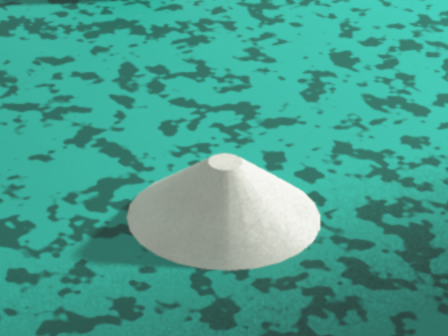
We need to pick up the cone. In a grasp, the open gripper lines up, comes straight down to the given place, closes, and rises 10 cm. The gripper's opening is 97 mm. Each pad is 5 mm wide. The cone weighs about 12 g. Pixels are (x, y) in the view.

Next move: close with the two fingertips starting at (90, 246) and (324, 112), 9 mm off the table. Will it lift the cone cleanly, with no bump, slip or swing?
No
